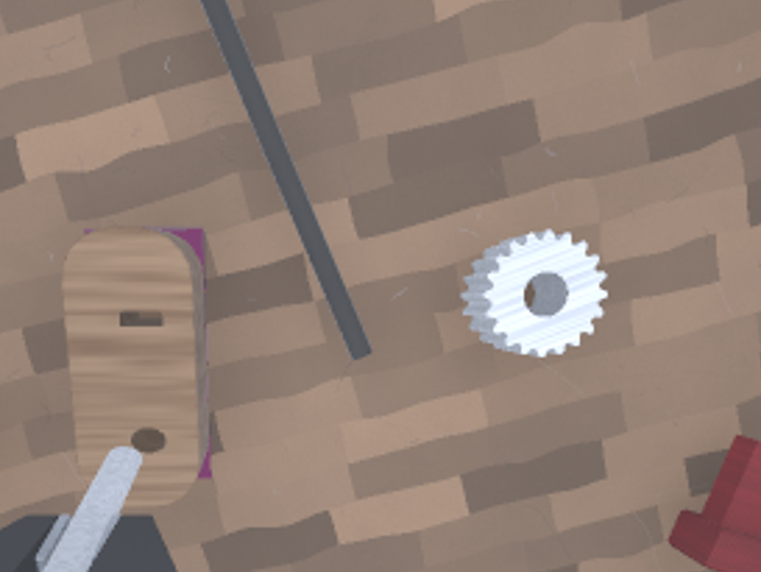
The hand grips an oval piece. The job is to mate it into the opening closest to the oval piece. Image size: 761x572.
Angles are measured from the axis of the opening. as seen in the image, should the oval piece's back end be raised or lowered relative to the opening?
it should be raised.
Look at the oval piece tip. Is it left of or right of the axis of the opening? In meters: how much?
Left, 0.002 m
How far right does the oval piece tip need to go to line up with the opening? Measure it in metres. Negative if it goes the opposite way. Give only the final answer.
+0.002
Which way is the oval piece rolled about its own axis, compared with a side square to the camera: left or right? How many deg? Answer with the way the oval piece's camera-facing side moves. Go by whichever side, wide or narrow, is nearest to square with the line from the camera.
Left, 29°
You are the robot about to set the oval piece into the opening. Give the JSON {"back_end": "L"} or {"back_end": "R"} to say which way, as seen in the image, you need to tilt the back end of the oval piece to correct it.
{"back_end": "R"}
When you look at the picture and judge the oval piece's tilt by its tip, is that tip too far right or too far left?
The tip is too far right.
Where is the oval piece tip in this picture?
[125, 457]
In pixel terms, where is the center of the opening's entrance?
[148, 440]
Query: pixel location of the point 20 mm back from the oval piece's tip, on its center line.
[102, 503]
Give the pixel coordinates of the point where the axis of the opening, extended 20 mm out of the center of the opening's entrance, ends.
[131, 464]
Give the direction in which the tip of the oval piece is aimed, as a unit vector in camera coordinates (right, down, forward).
[0.01, -0.43, 0.90]
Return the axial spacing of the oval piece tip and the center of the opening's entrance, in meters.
0.015 m
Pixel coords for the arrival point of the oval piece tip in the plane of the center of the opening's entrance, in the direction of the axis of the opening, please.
[139, 439]
